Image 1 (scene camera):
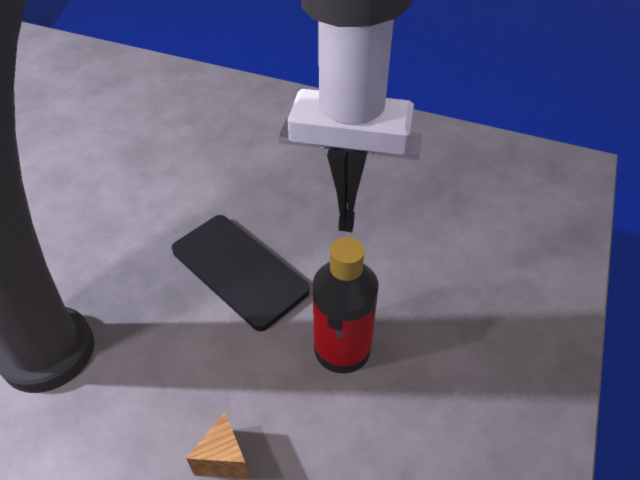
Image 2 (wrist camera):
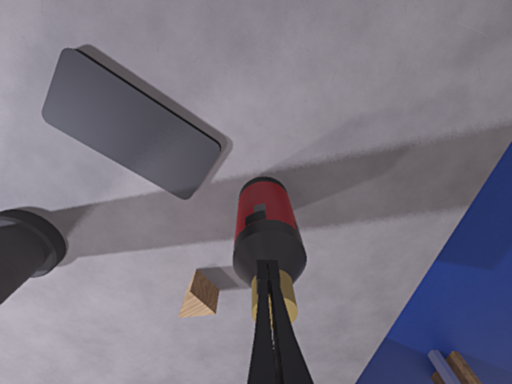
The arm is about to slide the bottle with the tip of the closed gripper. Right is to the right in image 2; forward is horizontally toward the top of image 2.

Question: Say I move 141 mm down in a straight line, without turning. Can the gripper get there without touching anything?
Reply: No.
